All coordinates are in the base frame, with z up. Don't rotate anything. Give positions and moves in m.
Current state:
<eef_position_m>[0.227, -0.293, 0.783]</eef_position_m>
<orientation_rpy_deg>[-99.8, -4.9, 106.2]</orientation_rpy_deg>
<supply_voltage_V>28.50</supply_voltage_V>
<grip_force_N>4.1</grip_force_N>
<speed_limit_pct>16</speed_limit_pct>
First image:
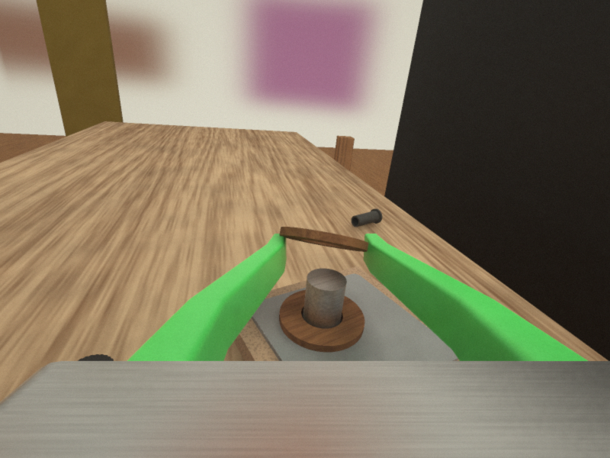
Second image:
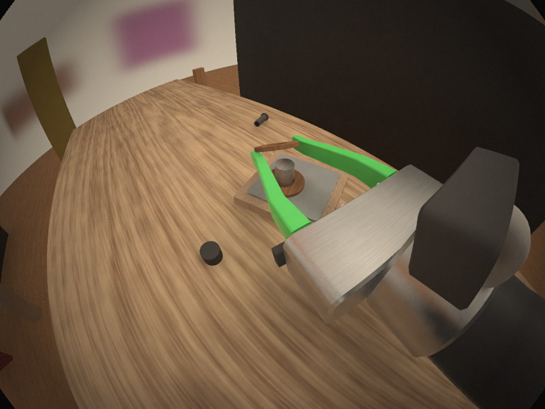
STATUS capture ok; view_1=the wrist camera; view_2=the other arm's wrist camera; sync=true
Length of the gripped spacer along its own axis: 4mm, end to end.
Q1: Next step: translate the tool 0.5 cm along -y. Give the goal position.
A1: [0.227, -0.298, 0.783]
